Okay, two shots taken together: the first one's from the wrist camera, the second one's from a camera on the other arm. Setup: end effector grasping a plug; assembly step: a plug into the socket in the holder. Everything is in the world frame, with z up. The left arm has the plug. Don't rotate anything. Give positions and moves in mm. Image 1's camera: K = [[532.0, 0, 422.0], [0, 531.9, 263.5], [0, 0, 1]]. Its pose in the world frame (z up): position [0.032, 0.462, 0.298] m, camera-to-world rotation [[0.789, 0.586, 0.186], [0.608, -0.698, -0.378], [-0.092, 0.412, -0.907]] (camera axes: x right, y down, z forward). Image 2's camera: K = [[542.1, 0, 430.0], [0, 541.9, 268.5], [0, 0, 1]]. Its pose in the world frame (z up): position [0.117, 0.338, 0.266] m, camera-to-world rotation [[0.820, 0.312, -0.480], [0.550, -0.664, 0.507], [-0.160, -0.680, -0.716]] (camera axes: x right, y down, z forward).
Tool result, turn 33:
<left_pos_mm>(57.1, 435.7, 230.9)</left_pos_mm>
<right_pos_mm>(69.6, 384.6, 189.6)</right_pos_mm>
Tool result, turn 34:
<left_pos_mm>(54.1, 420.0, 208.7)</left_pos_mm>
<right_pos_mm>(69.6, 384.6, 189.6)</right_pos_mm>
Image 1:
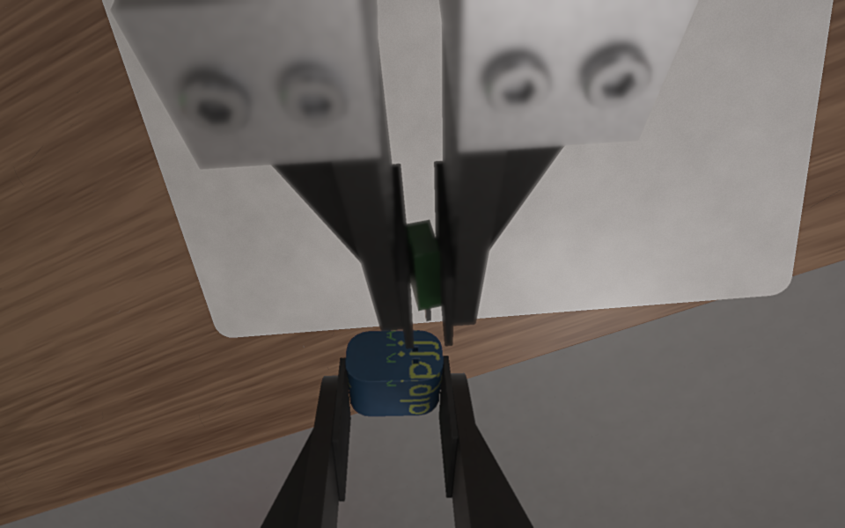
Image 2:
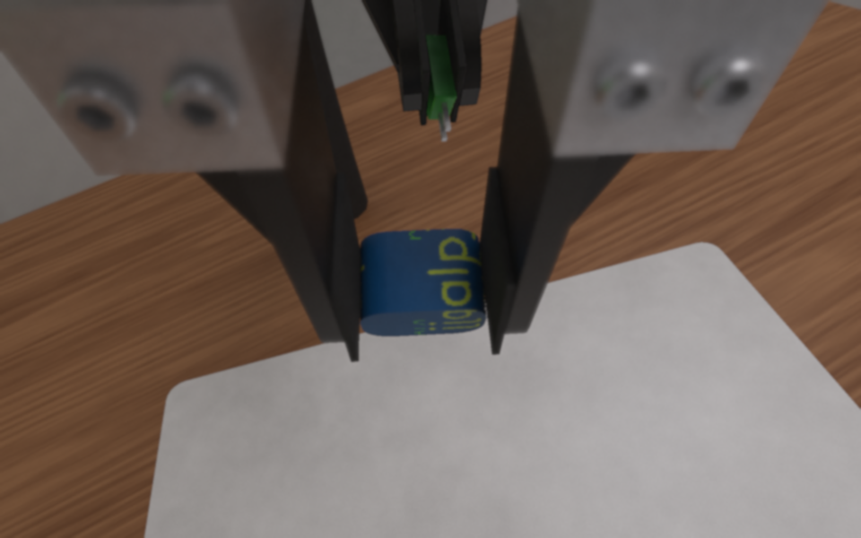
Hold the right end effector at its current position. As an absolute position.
(69.6, 384.6, 189.6)
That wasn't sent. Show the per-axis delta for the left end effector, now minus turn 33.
(-3.0, -15.7, -22.2)
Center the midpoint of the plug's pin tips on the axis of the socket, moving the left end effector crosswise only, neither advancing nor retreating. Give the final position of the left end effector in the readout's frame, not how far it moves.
(51.2, 420.2, 203.9)
